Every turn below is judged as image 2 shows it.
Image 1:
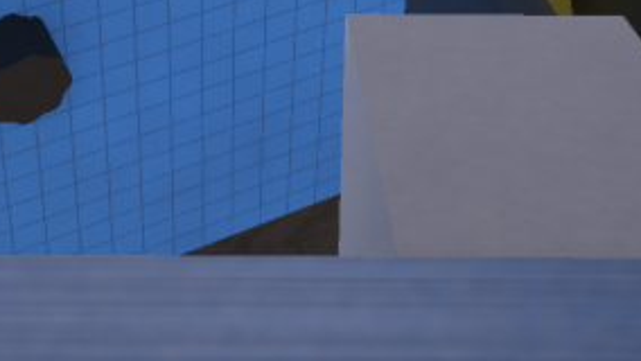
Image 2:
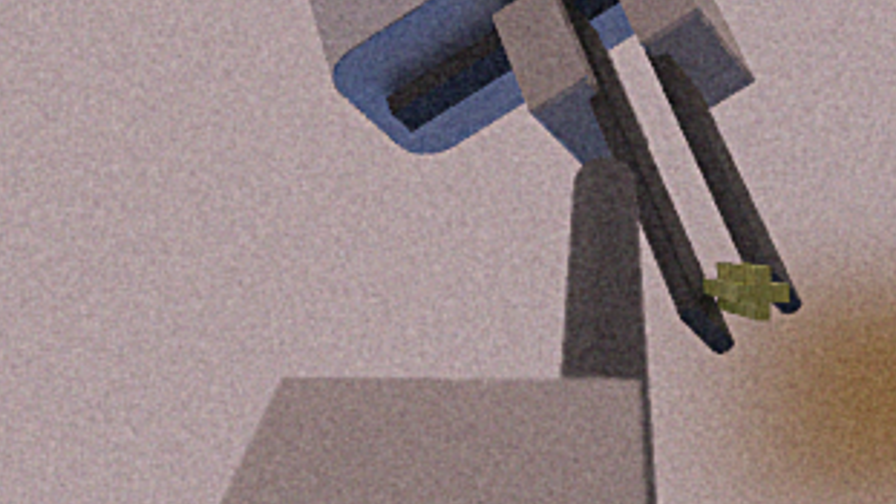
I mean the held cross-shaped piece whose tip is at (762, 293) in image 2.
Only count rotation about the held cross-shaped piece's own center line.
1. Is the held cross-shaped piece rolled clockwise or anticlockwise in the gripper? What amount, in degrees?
Clockwise, 31°
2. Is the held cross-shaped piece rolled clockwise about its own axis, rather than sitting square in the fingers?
Yes
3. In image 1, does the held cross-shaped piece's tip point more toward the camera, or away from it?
Away
